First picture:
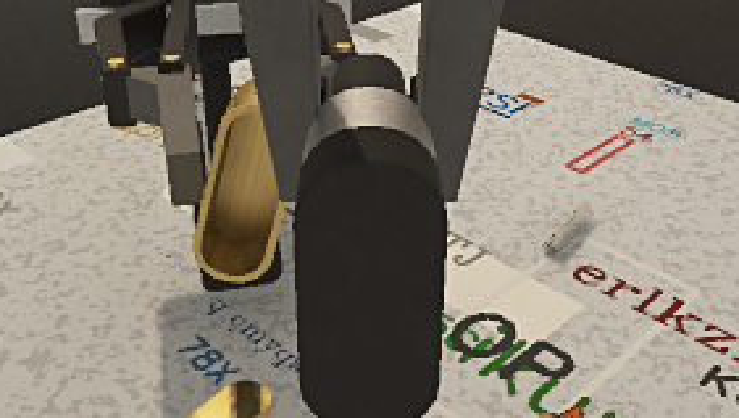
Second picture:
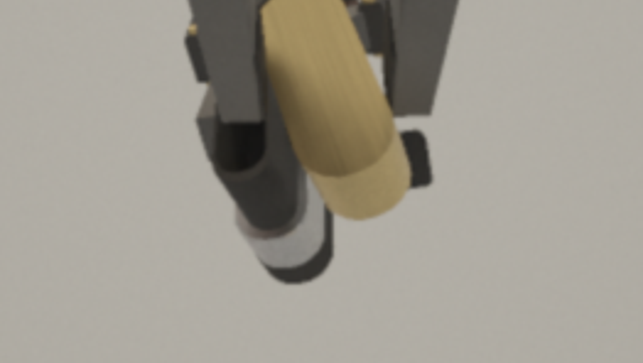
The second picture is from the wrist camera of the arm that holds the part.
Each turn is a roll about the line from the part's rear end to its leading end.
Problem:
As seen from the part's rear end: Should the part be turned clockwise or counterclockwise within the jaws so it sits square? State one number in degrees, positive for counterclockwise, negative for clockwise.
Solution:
-16

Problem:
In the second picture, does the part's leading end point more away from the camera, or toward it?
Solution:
Away

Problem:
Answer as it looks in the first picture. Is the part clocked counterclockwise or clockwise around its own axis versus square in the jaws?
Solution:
Clockwise
